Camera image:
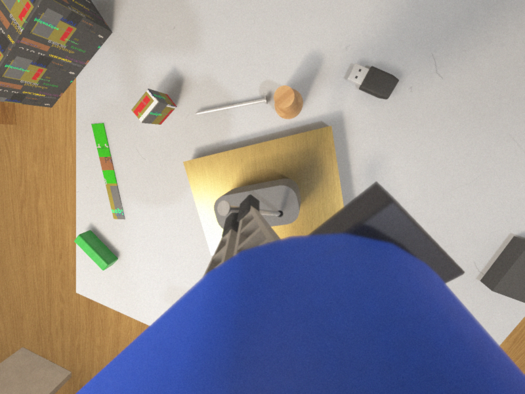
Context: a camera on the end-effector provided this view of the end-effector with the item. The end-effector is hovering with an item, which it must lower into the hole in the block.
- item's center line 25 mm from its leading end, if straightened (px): [275, 225]
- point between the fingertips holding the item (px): [242, 210]
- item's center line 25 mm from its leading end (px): [266, 212]
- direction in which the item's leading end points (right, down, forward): [0.45, 0.11, 0.88]
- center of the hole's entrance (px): [279, 213]

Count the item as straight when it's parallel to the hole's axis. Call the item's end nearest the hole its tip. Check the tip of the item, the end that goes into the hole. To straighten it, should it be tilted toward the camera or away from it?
Toward the camera

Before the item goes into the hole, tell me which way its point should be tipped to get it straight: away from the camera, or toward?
Toward
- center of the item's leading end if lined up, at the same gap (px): [279, 214]
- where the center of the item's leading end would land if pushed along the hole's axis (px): [280, 213]
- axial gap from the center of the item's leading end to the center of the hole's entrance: 1.1 mm

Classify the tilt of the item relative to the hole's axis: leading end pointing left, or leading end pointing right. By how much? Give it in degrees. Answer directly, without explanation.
21° right
